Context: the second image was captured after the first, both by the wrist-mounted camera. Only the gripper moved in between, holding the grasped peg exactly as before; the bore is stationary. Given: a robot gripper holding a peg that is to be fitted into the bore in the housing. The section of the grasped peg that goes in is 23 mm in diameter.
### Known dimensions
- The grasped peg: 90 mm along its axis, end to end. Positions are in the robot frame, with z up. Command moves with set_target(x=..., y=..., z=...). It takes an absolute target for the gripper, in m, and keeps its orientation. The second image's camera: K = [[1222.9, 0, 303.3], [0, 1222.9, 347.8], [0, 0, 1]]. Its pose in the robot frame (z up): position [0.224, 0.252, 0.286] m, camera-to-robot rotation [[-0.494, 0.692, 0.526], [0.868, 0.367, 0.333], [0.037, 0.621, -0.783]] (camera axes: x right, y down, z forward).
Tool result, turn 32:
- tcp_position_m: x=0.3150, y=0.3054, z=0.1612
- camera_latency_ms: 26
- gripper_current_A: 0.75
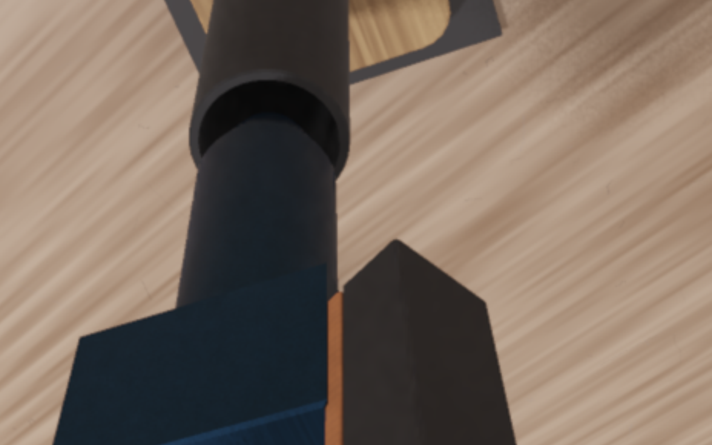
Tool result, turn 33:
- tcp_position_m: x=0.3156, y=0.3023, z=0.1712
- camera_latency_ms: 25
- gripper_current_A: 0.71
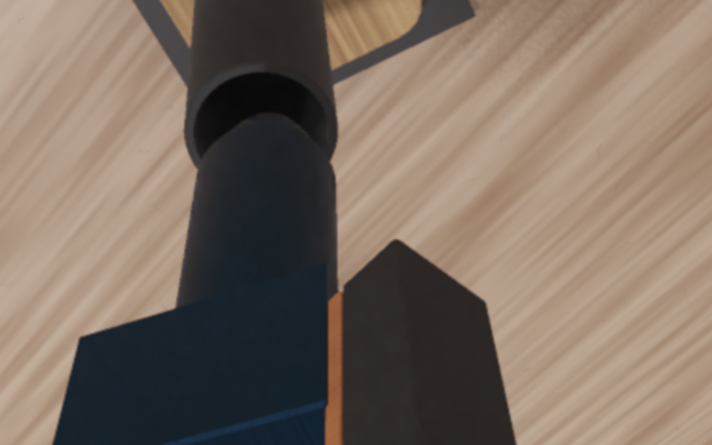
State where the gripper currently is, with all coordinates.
x=0.3156, y=0.3023, z=0.1712
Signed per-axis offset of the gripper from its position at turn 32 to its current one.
x=0.0006, y=-0.0031, z=0.0100
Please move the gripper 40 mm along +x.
set_target(x=0.3556, y=0.3023, z=0.1712)
